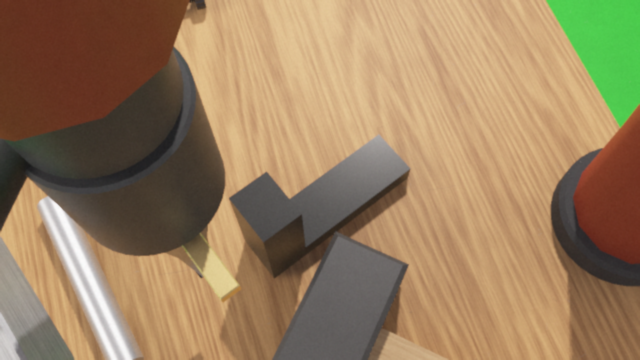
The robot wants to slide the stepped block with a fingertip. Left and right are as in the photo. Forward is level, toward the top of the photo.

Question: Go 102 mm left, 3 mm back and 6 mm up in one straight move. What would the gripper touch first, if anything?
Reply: Nothing
